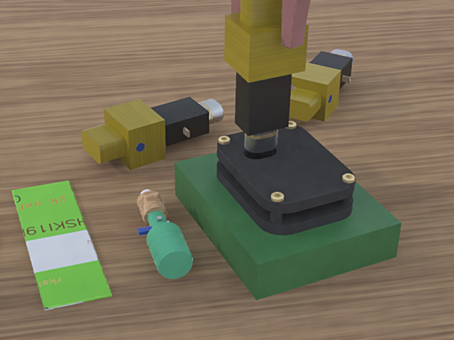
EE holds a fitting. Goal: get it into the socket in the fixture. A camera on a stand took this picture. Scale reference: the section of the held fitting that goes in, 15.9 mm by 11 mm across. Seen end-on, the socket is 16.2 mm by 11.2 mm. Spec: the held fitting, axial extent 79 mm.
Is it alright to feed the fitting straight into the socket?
Yes. It's lined up and straight, so slide it straight in.

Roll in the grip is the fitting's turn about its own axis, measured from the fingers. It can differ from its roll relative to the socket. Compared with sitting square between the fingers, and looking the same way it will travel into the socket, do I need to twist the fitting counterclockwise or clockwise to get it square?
counterclockwise

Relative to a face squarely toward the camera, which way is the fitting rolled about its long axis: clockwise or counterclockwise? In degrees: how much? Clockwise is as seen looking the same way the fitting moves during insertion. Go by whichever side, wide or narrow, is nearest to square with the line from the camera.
Counterclockwise, 29°

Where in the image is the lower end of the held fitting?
(260, 146)

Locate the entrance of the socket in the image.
(260, 152)

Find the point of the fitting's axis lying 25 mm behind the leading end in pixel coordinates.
(262, 99)

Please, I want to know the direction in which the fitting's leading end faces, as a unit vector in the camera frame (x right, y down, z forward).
[-0.02, 0.84, 0.54]

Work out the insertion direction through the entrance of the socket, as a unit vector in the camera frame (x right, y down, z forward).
[-0.01, 0.85, 0.53]

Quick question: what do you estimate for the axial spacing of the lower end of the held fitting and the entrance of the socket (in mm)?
3.2 mm

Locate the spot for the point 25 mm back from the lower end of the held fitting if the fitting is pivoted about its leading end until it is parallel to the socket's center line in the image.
(262, 99)

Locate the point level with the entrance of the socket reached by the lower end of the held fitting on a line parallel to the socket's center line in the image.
(260, 152)
